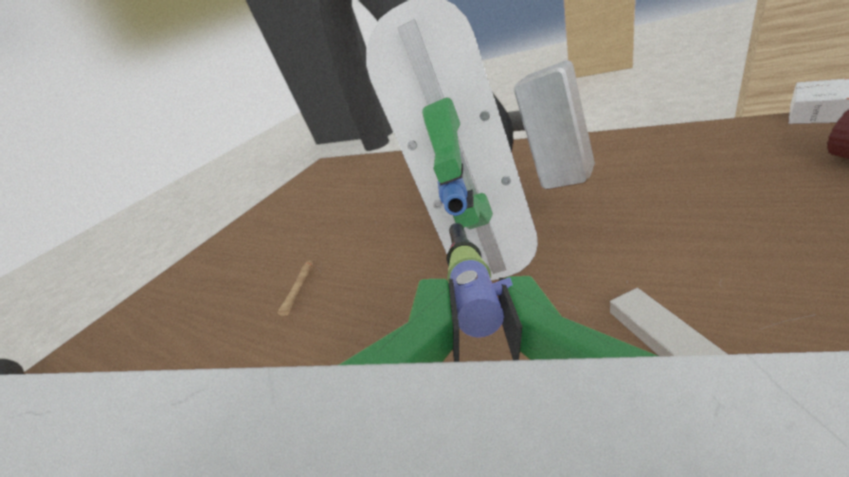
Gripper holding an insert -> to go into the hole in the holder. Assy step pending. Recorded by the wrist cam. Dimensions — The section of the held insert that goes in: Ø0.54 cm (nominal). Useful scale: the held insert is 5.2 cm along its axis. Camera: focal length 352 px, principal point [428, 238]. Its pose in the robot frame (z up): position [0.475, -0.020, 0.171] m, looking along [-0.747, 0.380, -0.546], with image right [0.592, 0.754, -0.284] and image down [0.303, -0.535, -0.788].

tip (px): [456, 229]
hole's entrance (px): [455, 205]
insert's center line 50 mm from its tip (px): [478, 313]
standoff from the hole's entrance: 0.0068 m
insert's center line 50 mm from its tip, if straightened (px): [473, 318]
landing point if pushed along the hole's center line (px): [455, 222]

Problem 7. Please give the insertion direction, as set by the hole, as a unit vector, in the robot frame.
[-0.81, 0.57, -0.17]

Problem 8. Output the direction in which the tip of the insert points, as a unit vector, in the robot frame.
[-0.82, 0.54, -0.19]

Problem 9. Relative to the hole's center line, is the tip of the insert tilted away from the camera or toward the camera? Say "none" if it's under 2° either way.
none

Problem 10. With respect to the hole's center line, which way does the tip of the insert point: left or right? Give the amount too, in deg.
left, 2°

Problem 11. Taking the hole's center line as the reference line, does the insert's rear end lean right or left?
right

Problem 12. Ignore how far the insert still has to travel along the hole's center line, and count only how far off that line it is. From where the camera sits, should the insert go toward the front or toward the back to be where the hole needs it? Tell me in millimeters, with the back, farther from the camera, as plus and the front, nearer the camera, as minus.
-6.5 mm

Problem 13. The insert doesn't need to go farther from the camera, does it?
No, it doesn't.

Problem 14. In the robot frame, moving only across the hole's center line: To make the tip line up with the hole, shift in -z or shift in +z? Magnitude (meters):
+z, 0.0062 m
